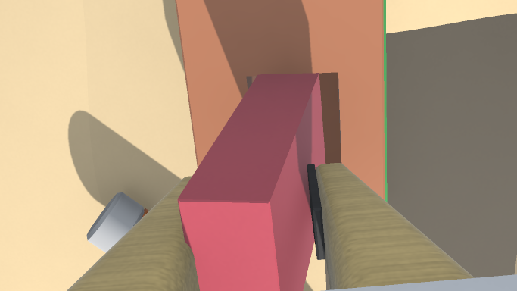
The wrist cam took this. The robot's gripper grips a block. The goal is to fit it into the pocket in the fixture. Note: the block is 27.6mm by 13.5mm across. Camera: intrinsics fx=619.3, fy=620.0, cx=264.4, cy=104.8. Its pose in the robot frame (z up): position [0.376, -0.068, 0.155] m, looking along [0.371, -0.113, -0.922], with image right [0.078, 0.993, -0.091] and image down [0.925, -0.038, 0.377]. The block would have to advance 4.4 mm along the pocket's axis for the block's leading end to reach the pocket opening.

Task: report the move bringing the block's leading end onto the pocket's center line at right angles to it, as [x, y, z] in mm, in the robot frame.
[5.3, 0.1, 0.0]

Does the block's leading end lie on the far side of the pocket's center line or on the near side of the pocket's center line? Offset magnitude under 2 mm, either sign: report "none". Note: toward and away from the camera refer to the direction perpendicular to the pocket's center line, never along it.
Near side

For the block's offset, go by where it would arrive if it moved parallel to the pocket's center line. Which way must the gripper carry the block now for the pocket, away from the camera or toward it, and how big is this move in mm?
Away from the camera, 5 mm.

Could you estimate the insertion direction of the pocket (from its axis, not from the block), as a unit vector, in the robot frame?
[0.00, 0.00, -1.00]

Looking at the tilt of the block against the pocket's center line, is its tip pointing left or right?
Right

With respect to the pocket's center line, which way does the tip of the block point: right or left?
Right

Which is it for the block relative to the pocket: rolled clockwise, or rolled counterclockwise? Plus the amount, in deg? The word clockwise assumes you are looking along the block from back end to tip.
1° counterclockwise

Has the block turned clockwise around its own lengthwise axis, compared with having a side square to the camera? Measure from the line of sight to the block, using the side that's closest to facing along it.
No

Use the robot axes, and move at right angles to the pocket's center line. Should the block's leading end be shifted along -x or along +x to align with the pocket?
+x

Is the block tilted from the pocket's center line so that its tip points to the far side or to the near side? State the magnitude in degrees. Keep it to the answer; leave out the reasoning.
1° to the near side

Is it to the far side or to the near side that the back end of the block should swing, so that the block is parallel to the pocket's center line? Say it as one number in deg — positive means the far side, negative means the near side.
-1

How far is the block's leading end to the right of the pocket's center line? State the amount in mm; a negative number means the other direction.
-1

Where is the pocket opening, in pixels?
(296,144)

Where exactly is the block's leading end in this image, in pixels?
(293,131)

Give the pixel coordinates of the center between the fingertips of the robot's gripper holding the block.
(264,191)

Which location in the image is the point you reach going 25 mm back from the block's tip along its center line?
(271,187)

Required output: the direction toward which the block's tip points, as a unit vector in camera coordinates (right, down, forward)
[0.21, -0.38, 0.90]

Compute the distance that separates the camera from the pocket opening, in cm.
14.6 cm

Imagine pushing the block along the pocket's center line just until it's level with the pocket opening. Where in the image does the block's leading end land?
(294,123)

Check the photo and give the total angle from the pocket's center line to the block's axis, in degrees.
7
